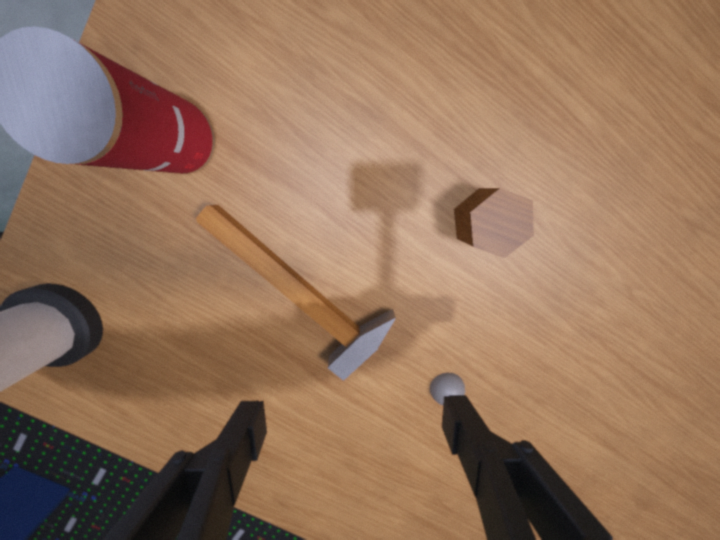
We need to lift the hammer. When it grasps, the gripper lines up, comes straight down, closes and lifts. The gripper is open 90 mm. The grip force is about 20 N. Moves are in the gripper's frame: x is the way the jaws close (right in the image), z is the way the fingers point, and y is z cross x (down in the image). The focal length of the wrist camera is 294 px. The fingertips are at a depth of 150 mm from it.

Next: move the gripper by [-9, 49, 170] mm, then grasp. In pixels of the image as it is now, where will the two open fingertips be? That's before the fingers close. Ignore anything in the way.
[304, 338] and [385, 336]

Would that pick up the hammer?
Yes.

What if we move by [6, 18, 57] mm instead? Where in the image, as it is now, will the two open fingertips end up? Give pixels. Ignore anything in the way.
[299, 377] and [425, 374]

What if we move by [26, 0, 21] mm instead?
[322, 387] and [476, 383]

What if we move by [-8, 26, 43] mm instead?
[275, 400] and [409, 397]

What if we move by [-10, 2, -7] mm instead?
[240, 431] and [425, 425]

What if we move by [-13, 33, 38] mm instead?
[267, 415] and [403, 411]

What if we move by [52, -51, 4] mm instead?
[368, 318] and [554, 314]

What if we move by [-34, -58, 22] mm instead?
[201, 294] and [373, 292]
